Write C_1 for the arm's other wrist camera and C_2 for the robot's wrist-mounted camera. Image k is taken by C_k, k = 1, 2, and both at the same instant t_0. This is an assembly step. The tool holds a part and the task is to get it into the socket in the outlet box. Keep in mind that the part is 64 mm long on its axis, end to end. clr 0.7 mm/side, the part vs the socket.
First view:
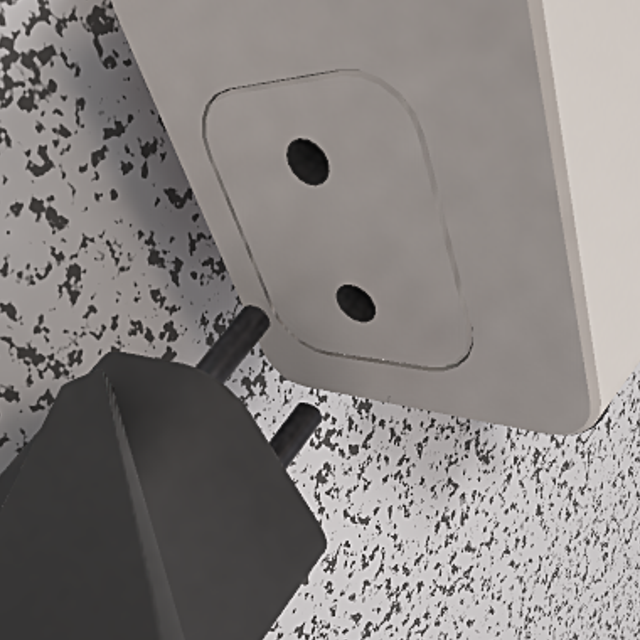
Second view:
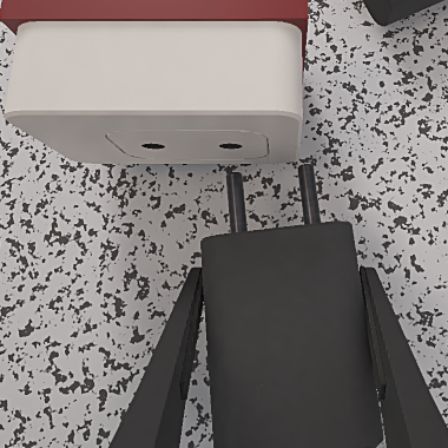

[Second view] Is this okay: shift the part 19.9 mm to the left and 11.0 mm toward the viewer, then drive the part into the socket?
No. Tilt the part's rear end 6.4° to the left, pivoting on its tip. Then make that move, and push it straight in.
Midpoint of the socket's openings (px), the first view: [333, 237]
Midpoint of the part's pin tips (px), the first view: [286, 364]
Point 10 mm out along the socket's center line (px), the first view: [281, 288]
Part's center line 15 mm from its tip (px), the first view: [224, 444]
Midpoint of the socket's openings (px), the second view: [192, 146]
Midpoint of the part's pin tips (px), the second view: [269, 169]
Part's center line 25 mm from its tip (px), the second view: [280, 267]
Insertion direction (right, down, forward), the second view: [0.00, -0.95, 0.32]
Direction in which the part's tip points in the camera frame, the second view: [-0.11, -0.94, 0.33]
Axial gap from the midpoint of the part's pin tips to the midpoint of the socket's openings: 3.2 mm
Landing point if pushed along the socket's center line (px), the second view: [269, 157]
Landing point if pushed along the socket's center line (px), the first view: [299, 350]
